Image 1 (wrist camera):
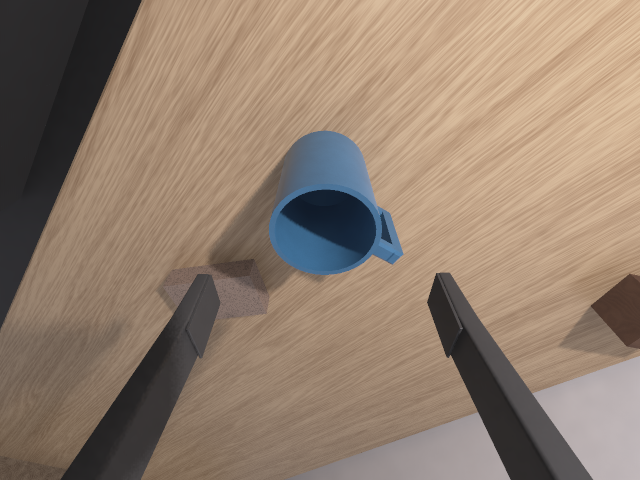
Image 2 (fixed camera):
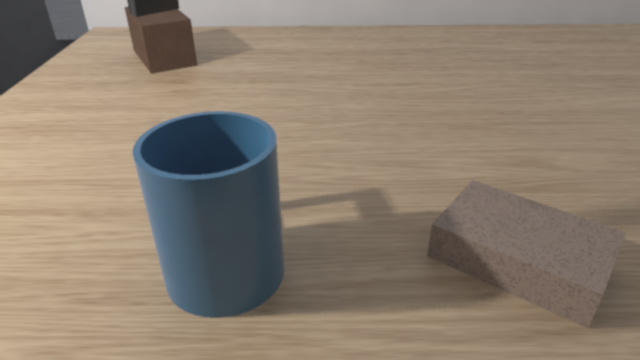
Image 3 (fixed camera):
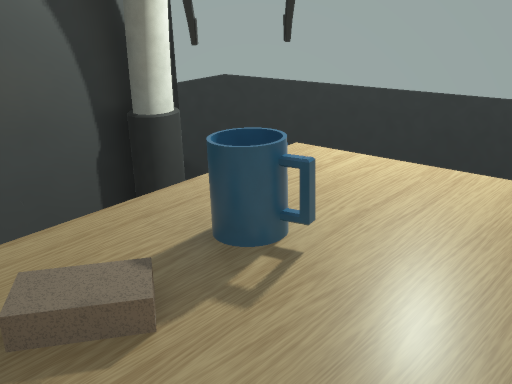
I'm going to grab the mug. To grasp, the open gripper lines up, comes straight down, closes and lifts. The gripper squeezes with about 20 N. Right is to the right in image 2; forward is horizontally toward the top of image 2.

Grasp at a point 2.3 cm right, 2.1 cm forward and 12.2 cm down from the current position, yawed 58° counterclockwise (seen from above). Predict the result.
It's held firmly, and lifts cleanly.
